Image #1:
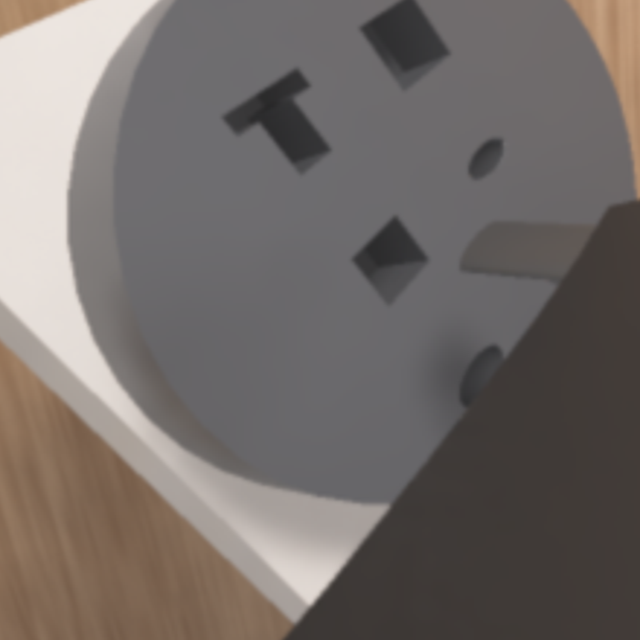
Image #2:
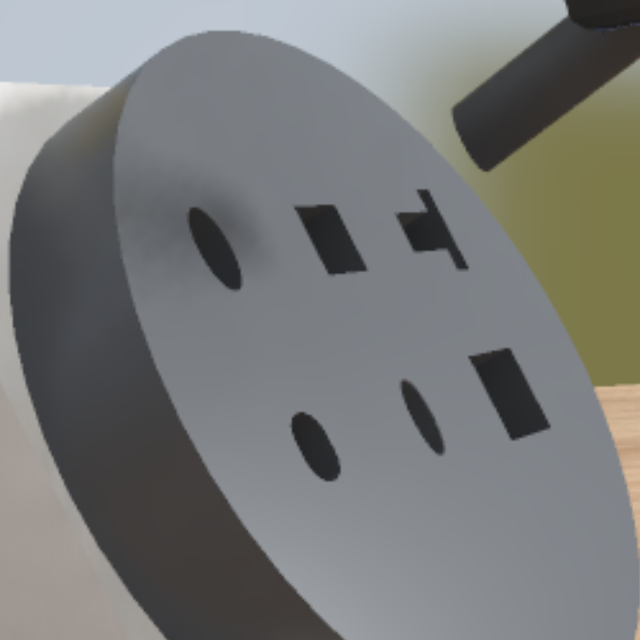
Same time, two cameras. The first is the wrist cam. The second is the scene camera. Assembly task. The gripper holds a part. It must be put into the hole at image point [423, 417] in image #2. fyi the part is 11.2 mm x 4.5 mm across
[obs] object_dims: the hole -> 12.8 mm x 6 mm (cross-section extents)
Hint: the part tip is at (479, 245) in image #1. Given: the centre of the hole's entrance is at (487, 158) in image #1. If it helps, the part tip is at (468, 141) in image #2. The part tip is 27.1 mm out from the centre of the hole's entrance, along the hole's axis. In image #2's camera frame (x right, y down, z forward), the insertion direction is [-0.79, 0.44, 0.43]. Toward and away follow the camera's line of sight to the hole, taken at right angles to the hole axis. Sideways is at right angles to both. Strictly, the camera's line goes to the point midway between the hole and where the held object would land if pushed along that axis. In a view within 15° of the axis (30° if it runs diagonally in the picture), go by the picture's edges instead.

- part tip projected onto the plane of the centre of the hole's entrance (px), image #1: (383, 259)
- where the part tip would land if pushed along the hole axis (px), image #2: (332, 231)
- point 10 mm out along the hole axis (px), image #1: (518, 150)
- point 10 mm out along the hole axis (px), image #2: (473, 387)
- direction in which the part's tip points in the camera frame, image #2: [-0.70, 0.41, 0.58]

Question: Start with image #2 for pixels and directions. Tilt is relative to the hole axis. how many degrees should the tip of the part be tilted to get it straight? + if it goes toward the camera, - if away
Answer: +10°

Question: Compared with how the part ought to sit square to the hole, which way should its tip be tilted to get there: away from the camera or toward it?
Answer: Toward it

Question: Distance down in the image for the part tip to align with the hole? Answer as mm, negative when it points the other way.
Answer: +31.0
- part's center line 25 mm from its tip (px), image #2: (588, 47)
